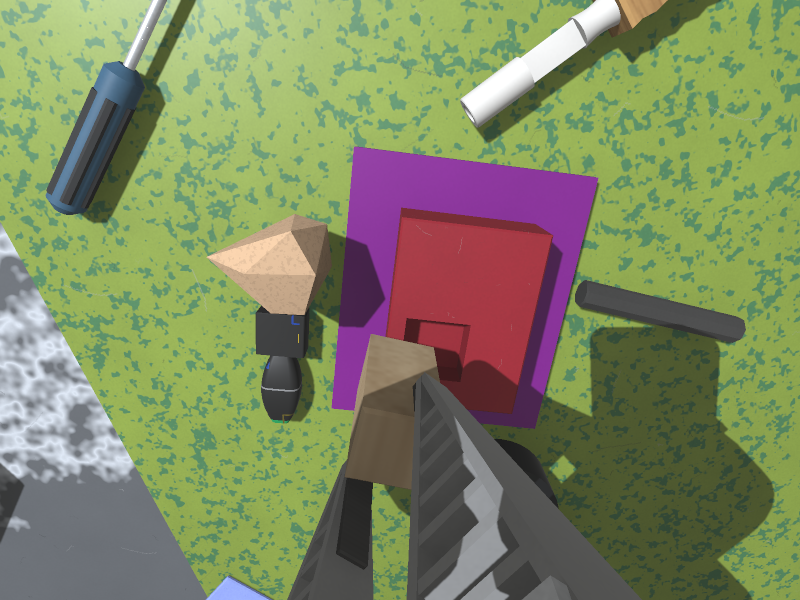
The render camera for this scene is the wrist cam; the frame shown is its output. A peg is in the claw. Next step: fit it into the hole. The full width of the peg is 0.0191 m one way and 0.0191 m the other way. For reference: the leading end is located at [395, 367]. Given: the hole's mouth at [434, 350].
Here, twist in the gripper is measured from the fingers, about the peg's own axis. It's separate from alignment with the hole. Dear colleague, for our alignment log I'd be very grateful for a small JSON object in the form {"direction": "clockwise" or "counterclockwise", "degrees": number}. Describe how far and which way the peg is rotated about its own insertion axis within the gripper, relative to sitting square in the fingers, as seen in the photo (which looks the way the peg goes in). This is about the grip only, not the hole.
{"direction": "counterclockwise", "degrees": 24}
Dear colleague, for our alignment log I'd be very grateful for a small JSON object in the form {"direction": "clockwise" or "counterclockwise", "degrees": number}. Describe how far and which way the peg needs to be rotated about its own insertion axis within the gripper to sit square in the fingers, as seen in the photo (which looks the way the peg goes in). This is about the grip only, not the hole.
{"direction": "clockwise", "degrees": 24}
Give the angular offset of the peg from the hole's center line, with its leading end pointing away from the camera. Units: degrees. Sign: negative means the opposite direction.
0
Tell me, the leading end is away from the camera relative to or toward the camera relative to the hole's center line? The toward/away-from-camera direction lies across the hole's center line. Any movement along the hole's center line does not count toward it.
Away
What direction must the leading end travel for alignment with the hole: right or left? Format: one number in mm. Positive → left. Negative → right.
-12.5
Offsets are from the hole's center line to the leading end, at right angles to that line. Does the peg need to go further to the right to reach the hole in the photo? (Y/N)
Y
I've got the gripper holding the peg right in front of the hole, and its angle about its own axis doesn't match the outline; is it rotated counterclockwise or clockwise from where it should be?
It's rotated 7° clockwise from where it should be.
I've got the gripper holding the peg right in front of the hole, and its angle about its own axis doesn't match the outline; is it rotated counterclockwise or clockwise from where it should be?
It's rotated 7° clockwise from where it should be.
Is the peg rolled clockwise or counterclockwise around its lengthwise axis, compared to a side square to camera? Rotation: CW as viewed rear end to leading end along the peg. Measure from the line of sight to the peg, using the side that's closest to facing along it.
Clockwise
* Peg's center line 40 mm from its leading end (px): [394, 450]
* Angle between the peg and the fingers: 0°
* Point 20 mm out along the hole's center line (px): [439, 382]
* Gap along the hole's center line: 6.5 mm
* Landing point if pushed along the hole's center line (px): [395, 357]
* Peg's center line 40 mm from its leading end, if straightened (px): [394, 450]
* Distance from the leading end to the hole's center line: 12.6 mm
